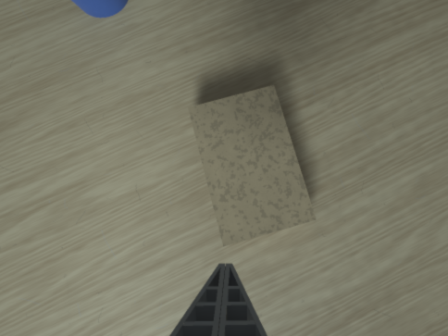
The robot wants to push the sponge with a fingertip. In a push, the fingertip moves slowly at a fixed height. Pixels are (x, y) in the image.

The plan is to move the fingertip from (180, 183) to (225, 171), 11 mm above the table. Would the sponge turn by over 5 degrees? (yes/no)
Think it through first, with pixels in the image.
In the image, it goes mostly right.
The center of mass is at (249, 164).
The push's line passes through the center of mass.
Pushing right, through the center of mass, slides it with almost no turn.
Answer: no
